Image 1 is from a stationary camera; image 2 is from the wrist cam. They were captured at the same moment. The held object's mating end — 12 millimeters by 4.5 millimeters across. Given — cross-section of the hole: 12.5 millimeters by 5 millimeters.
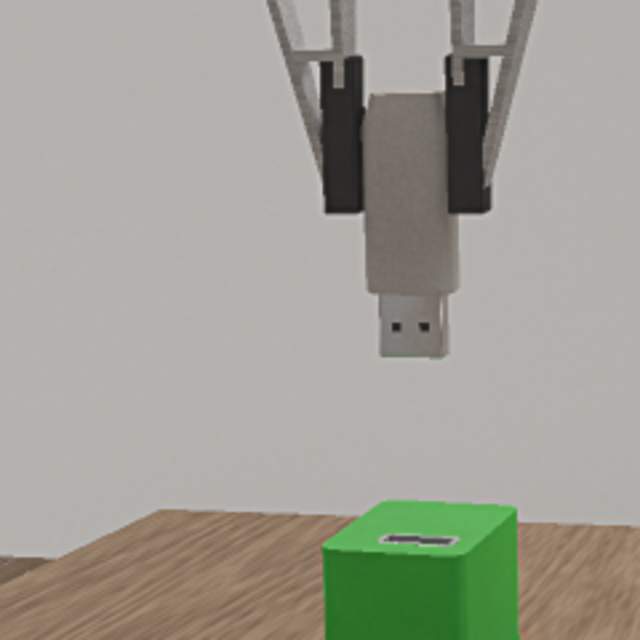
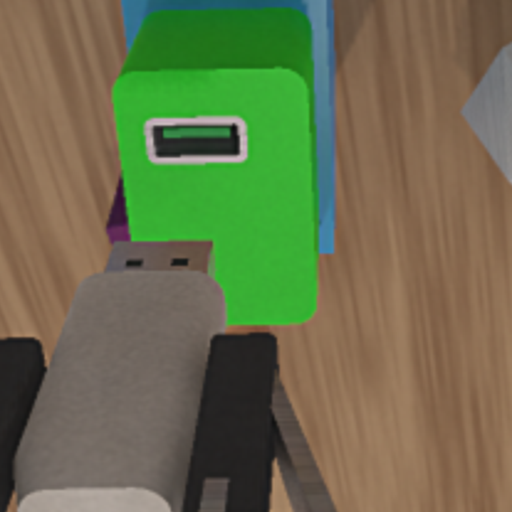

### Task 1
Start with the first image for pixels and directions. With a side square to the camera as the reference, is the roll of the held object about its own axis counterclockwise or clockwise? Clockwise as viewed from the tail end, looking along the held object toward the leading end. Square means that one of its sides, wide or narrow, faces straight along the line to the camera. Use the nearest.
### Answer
Clockwise
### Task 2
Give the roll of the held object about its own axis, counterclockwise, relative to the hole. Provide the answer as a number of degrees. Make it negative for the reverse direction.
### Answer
0
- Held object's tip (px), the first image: (414, 355)
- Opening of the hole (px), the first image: (418, 540)
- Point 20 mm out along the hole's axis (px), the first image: (415, 435)
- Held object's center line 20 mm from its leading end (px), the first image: (412, 248)
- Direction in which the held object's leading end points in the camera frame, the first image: [0.05, 0.98, 0.17]
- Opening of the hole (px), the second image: (196, 140)
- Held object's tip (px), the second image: (165, 256)
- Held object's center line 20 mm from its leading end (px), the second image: (142, 345)
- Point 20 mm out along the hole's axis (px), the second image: (181, 201)
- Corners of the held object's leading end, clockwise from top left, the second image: (113, 240), (213, 238), (216, 271), (117, 273)
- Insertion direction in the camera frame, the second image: [-0.01, -0.53, 0.85]
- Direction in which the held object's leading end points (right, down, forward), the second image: [-0.01, -0.53, 0.85]
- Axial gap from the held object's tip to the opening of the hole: 35 mm
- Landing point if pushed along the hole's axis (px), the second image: (195, 140)
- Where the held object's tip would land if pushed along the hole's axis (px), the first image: (419, 540)
